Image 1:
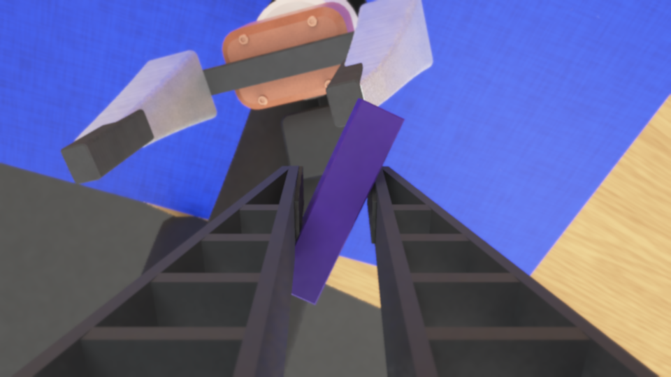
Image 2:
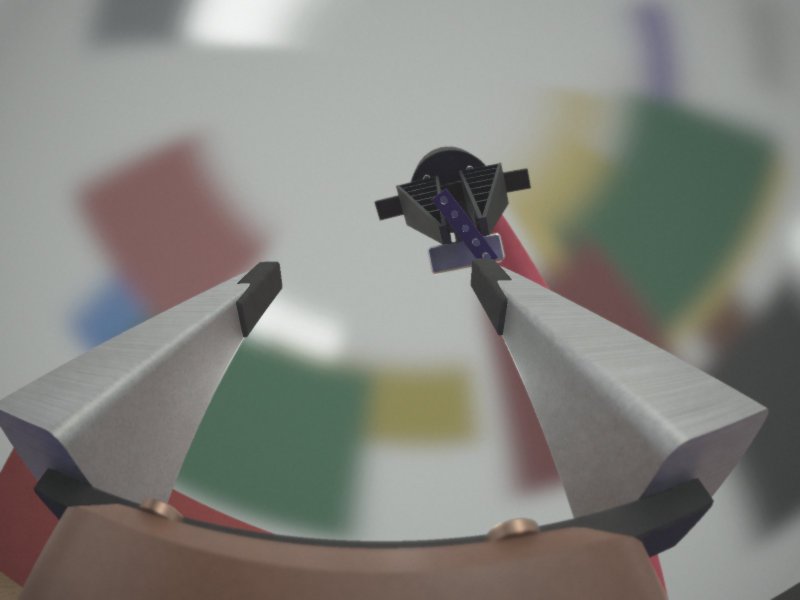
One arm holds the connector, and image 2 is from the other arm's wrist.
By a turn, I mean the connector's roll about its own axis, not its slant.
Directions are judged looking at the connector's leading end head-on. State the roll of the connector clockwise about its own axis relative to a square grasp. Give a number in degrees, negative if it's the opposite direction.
-25
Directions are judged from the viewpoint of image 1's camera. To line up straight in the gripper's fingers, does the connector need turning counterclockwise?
Yes
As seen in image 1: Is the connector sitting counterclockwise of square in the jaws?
No
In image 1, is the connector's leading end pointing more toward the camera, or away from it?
Away
